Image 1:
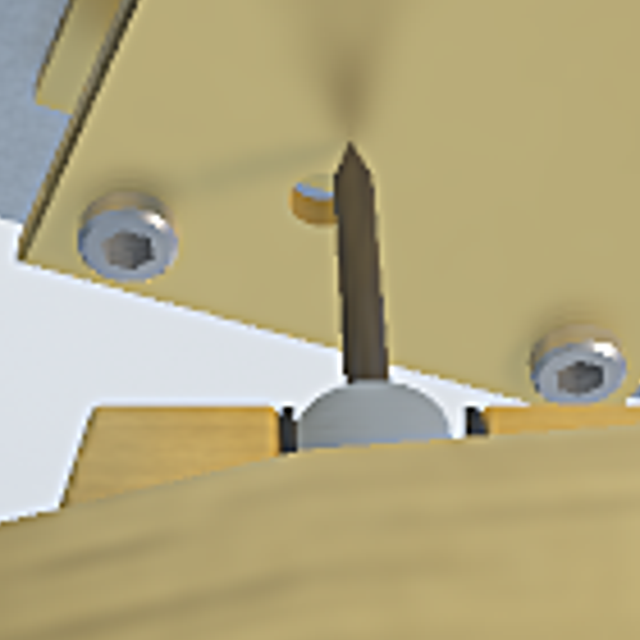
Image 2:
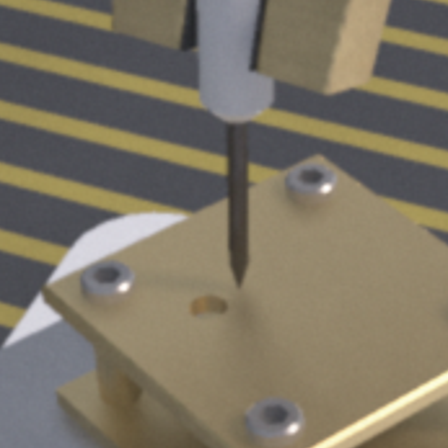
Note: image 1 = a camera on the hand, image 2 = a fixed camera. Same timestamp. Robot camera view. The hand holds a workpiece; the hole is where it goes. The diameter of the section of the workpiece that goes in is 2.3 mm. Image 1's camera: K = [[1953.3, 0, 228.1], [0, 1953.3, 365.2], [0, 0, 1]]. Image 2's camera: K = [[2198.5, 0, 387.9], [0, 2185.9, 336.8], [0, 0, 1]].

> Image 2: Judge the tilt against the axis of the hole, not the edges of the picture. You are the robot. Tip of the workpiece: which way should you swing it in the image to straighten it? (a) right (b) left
a
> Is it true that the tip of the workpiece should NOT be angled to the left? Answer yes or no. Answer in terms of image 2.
yes
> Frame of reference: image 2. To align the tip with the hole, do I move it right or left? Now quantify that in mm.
3.6 mm left
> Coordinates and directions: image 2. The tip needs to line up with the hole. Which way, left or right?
left
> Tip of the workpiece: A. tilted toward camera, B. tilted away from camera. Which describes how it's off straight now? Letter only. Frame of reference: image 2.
A
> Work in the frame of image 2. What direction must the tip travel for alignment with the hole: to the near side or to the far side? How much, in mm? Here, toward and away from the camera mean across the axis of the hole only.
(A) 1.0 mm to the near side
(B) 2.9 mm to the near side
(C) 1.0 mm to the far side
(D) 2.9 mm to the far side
B
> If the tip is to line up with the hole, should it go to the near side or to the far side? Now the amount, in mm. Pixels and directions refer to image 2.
2.9 mm to the near side
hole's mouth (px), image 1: [324, 200]
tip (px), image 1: [350, 145]
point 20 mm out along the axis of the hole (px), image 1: [337, 455]
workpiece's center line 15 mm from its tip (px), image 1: [362, 312]
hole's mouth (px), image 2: [208, 307]
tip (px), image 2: [239, 287]
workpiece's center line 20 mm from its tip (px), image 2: [237, 134]
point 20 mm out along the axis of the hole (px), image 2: [196, 161]
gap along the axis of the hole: 0.2 mm
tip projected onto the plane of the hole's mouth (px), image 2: [239, 288]
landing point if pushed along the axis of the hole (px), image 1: [350, 143]
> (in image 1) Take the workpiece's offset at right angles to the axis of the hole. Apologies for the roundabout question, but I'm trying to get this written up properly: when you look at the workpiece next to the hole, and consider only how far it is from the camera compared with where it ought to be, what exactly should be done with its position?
Move it farther from the camera
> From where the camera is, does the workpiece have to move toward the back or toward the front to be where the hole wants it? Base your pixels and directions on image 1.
back
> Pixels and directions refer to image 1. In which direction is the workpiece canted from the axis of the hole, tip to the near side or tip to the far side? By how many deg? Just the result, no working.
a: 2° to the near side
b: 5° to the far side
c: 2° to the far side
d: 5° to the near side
b
